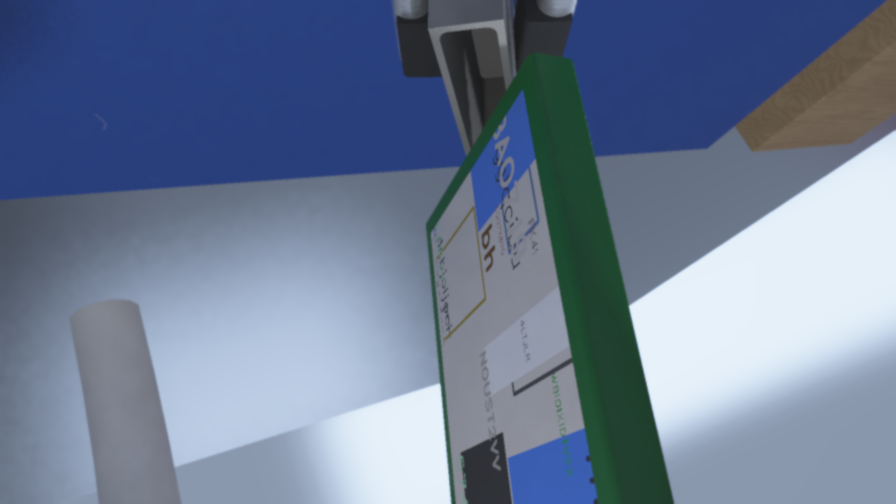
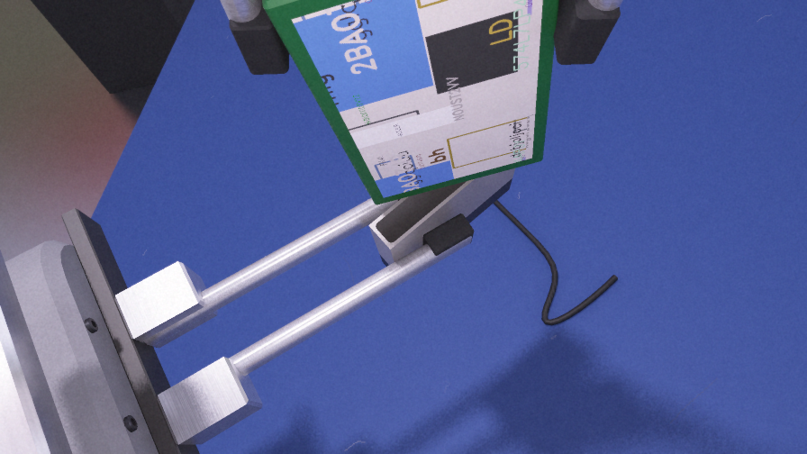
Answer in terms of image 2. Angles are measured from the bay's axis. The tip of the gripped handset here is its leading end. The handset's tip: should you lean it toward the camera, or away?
away
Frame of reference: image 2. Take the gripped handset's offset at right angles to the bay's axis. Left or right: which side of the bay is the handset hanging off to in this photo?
right
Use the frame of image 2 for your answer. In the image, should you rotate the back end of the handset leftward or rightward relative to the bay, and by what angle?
Rightward, 6.6°
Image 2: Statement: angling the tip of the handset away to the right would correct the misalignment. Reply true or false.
false
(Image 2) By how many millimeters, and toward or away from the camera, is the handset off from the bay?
0.9 mm away from the camera.
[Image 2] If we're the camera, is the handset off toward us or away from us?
away from us
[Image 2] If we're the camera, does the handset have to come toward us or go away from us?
toward us
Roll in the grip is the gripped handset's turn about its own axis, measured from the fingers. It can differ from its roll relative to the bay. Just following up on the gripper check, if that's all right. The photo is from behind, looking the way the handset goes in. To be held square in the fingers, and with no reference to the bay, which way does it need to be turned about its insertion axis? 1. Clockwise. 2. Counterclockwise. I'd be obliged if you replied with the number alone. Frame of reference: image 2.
1
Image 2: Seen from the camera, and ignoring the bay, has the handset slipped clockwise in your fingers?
No
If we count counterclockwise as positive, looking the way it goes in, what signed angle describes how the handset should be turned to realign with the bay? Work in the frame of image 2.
28.5°
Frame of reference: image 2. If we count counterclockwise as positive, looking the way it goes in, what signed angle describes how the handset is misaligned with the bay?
-28.5°
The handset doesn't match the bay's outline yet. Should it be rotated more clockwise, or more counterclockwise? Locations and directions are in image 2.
It should be rotated more counterclockwise.
